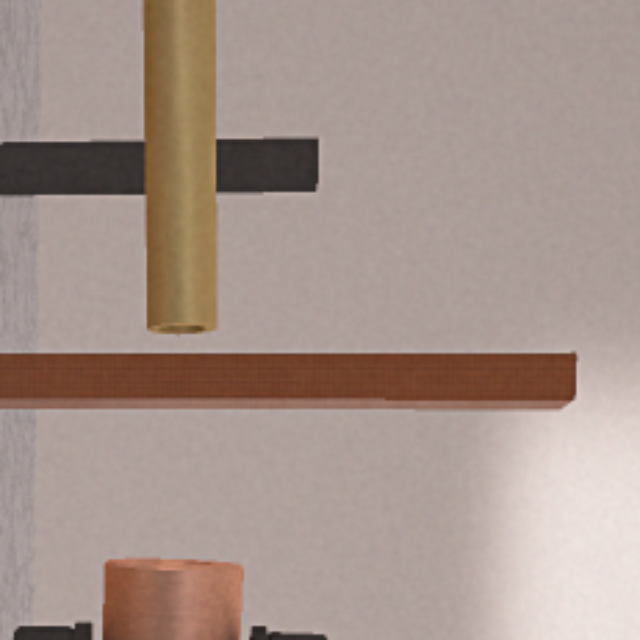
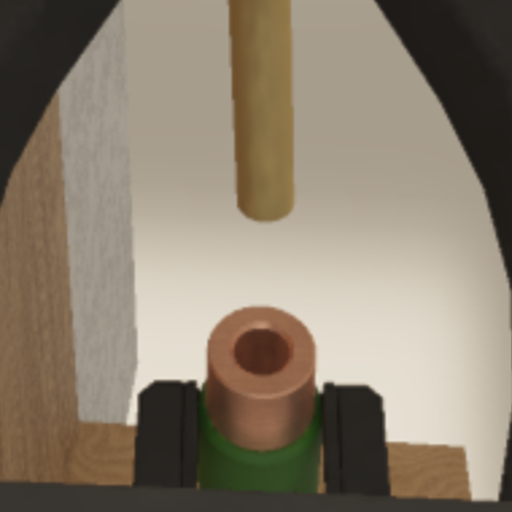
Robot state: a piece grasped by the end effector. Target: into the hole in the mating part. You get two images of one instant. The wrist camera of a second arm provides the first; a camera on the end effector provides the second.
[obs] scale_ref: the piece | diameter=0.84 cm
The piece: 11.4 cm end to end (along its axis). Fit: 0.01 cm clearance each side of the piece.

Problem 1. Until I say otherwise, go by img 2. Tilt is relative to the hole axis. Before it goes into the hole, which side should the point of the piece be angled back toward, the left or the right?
It should be angled back toward the left.
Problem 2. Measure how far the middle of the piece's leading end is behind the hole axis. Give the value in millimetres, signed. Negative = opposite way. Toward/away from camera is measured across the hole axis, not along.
2
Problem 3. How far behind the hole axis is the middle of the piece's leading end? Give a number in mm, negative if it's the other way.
2
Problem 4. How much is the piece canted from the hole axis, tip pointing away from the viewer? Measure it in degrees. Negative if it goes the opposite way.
-1
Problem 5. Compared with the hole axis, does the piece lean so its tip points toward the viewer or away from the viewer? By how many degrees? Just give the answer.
1 deg toward
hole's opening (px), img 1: [173, 562]
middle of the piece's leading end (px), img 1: [182, 329]
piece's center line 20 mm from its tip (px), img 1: [180, 151]
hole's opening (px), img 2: [261, 348]
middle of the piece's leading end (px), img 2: [265, 201]
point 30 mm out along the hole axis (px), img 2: [266, 199]
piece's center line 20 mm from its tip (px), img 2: [262, 88]
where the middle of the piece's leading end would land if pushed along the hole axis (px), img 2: [261, 336]
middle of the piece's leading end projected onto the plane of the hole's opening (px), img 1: [174, 561]
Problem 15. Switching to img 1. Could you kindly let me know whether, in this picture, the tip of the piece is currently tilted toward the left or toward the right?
The tip is tilted toward the right.
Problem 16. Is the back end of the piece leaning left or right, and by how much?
Left, 3°
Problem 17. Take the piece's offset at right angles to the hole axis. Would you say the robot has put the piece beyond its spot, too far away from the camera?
Yes
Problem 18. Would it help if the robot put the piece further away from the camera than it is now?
No
